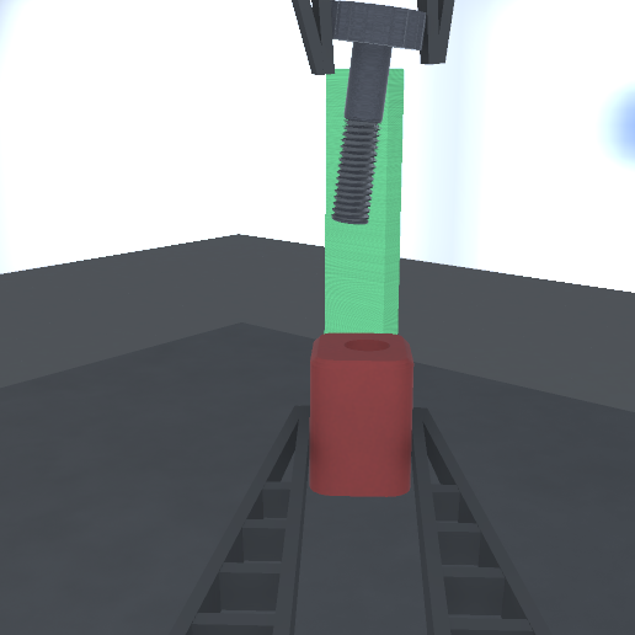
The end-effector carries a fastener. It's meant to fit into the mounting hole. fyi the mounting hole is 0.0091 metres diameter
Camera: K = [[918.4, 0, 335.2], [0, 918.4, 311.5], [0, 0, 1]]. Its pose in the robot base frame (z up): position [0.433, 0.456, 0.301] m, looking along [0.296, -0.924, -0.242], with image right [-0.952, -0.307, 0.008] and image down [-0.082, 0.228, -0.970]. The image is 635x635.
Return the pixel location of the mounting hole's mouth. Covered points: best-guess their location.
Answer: [367, 345]
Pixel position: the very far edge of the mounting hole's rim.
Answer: [366, 339]
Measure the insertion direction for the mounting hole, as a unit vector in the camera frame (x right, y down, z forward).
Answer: [-0.01, 0.98, 0.21]
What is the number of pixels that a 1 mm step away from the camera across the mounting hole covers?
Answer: 1.3
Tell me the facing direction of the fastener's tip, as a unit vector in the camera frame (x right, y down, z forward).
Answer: [-0.12, 0.96, 0.27]
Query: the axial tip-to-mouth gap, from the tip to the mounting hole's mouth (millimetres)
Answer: 22.8 mm
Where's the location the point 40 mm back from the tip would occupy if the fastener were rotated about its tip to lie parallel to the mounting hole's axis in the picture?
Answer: [352, 16]
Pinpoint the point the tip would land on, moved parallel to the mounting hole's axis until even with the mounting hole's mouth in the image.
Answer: [348, 329]
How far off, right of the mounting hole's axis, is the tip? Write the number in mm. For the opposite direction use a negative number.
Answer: -3.8
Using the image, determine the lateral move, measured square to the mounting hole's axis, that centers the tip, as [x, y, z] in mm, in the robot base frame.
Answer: [-7.3, 11.5, 0.4]
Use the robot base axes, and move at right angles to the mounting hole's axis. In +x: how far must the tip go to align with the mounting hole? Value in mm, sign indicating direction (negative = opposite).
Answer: -7.3
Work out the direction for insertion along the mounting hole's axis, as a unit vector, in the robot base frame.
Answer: [-0.01, 0.03, -1.00]
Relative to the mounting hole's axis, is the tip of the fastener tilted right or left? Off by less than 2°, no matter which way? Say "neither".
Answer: Left
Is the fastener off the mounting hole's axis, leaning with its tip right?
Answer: No
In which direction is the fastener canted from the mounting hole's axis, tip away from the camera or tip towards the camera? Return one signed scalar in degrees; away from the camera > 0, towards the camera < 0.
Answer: +3
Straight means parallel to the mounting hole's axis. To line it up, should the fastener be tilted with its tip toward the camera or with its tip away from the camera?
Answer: Tilt it 3° with its tip toward the camera.
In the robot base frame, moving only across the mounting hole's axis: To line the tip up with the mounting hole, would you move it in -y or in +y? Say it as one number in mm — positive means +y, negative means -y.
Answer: +11.5
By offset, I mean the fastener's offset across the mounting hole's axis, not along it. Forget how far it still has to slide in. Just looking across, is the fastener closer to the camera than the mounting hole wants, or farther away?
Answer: farther away
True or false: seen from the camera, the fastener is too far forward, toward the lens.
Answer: False
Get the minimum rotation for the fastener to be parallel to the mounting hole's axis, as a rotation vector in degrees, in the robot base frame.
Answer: [1, 7, 0]
